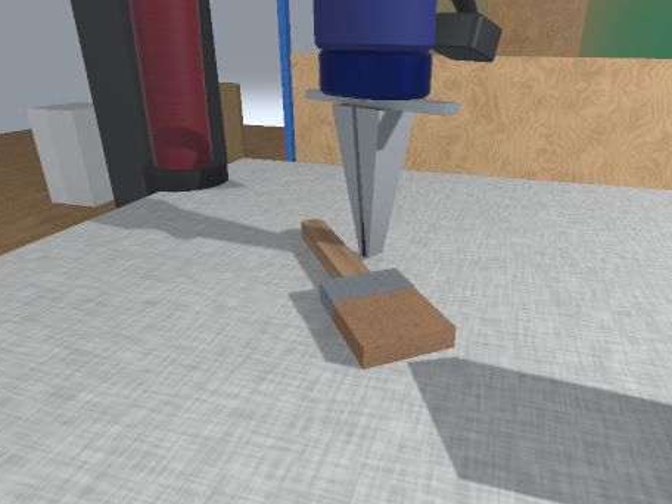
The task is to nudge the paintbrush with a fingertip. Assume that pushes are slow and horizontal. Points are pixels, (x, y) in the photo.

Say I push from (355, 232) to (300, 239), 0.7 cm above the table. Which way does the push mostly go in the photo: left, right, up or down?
left

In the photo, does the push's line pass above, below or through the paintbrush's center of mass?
Above it

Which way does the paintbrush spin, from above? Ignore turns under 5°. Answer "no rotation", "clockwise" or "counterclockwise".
counterclockwise
